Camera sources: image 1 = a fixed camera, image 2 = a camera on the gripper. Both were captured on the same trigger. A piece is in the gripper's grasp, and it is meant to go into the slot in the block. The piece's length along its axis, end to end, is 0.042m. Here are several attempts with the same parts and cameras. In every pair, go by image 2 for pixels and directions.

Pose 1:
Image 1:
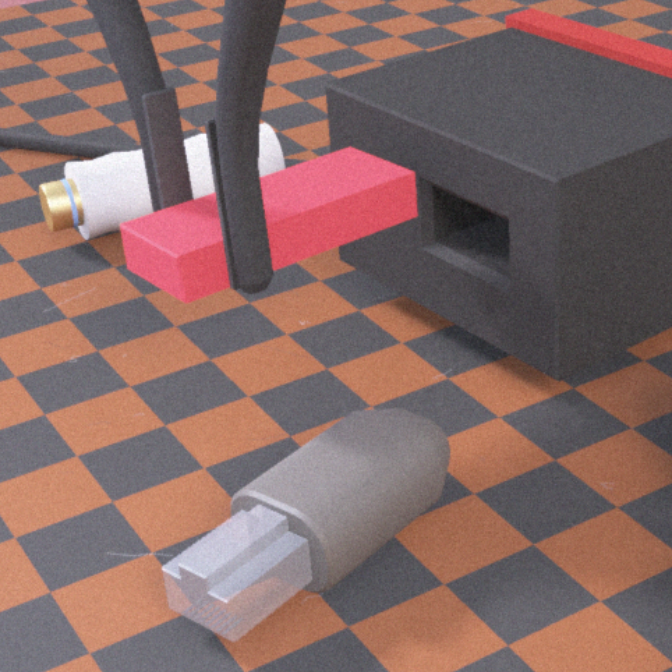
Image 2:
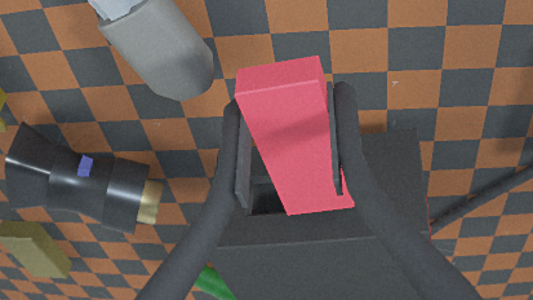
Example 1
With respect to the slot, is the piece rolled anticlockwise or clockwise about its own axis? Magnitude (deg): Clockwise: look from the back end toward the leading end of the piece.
1.8 degrees anticlockwise
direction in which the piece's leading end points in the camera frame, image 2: [0.24, 0.66, 0.71]

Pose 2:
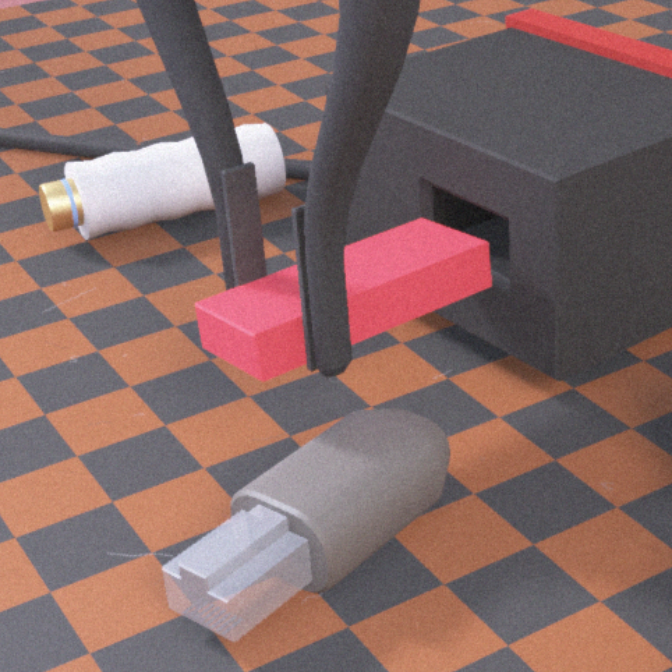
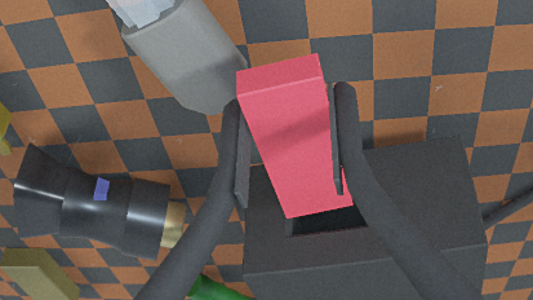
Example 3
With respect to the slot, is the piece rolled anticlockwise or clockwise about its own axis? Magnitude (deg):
5.0 degrees anticlockwise
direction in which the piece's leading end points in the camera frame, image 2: [0.22, 0.66, 0.71]

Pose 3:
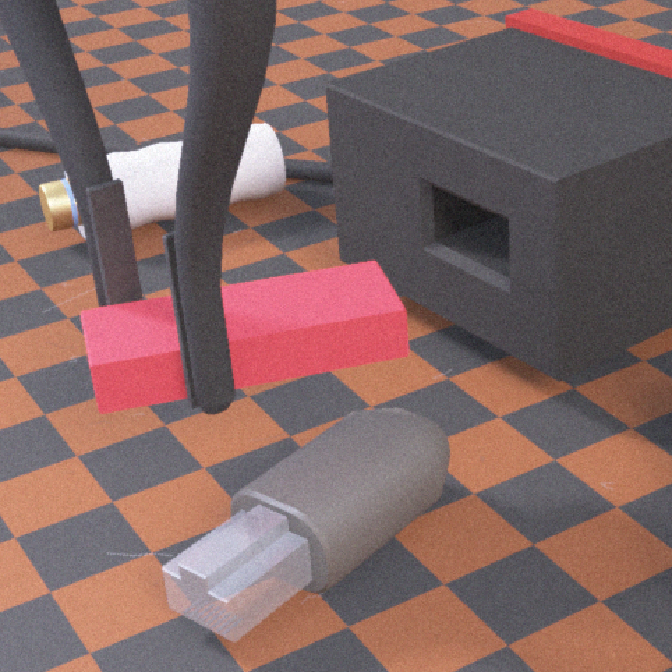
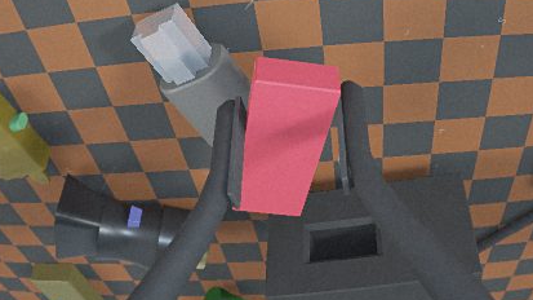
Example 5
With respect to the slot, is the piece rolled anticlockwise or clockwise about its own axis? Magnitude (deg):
0.6 degrees anticlockwise
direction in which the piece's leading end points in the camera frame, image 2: [-0.17, 0.67, 0.72]

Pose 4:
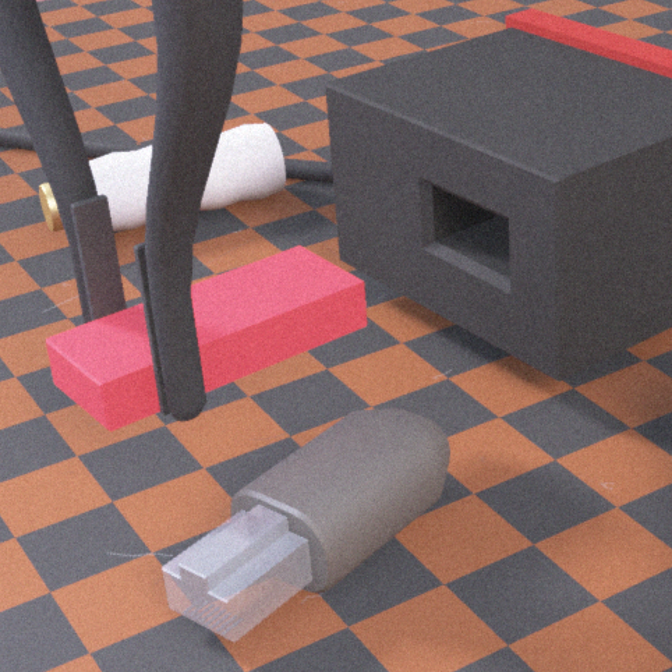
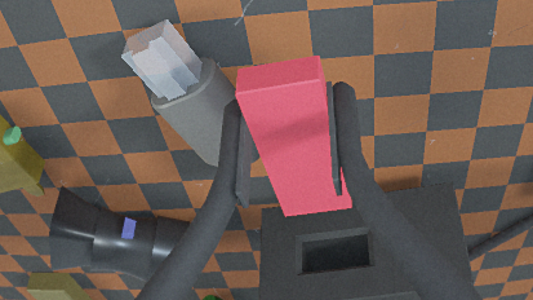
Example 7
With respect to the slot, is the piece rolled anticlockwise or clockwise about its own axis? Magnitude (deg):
0.0 degrees
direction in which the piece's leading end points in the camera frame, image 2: [0.22, 0.66, 0.71]
